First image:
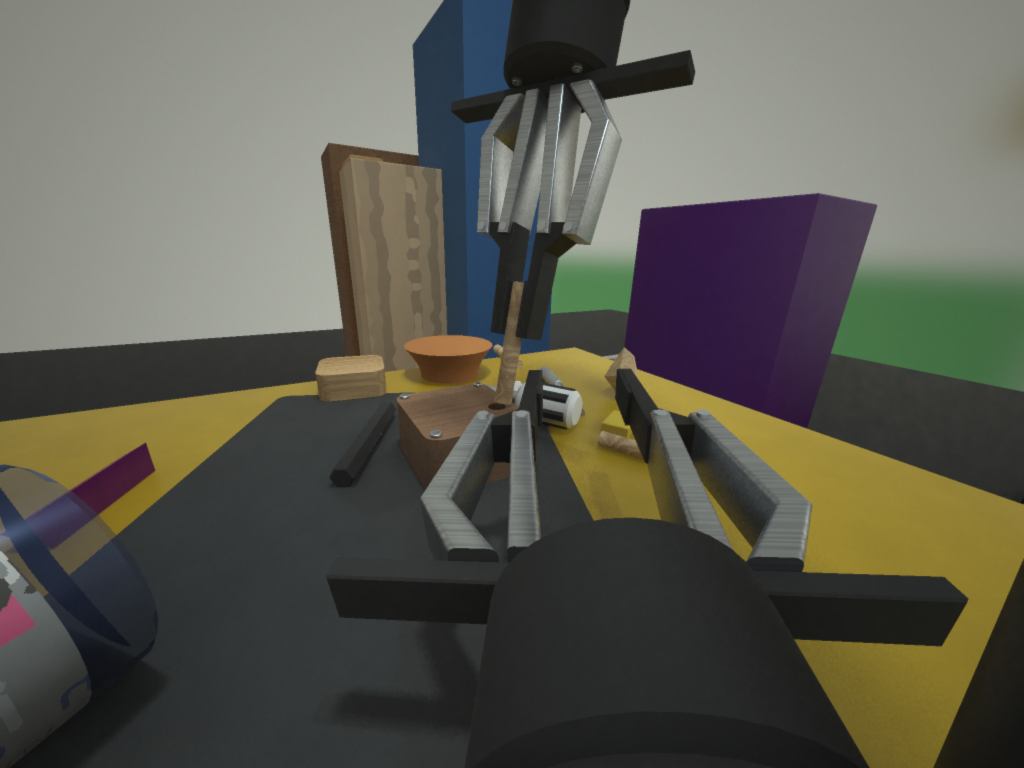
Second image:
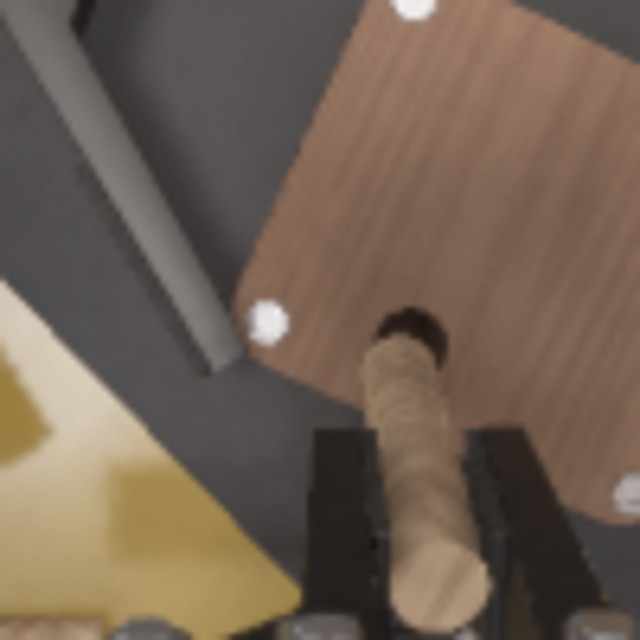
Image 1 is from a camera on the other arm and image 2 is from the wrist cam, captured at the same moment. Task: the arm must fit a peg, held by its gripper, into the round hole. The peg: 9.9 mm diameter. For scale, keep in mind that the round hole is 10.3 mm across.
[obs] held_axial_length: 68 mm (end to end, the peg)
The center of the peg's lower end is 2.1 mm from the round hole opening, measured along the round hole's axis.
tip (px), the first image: (502, 402)
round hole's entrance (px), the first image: (496, 406)
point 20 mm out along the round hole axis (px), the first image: (497, 373)
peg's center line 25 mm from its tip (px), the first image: (509, 359)
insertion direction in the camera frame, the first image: [-0.03, 0.94, 0.34]
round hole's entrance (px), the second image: (410, 345)
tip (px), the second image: (398, 371)
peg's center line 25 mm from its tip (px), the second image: (411, 436)
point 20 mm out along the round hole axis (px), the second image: (424, 358)
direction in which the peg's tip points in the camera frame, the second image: [0.08, -0.39, 0.92]
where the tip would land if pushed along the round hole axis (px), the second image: (397, 369)
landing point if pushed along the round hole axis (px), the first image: (502, 405)
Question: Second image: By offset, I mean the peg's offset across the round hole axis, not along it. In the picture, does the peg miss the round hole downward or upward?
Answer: It misses downward in the picture.
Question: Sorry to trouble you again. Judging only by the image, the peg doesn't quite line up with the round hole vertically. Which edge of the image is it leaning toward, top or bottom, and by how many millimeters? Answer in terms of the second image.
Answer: Bottom, 3.4 mm
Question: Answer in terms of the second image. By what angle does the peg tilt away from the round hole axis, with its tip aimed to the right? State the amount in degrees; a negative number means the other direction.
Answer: 1
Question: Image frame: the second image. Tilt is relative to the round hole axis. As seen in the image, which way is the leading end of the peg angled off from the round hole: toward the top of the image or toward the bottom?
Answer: top
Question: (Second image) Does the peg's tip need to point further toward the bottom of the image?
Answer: Yes
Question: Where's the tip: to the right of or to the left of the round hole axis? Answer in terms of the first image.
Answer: right
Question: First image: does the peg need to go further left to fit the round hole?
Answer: yes
